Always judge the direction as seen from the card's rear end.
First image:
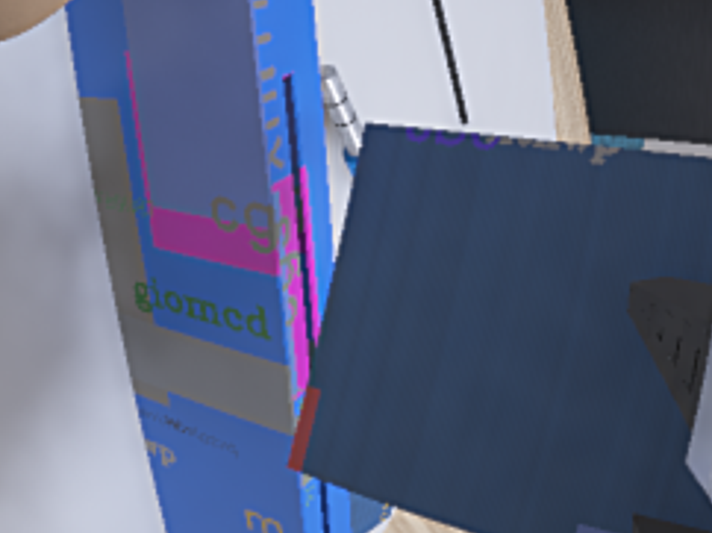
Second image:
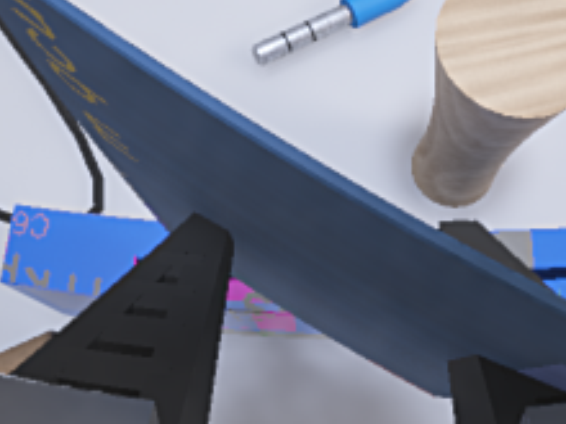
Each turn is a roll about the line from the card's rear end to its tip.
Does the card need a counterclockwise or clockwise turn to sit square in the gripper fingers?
counterclockwise
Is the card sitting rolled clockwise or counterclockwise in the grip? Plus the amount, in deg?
30.6 degrees clockwise
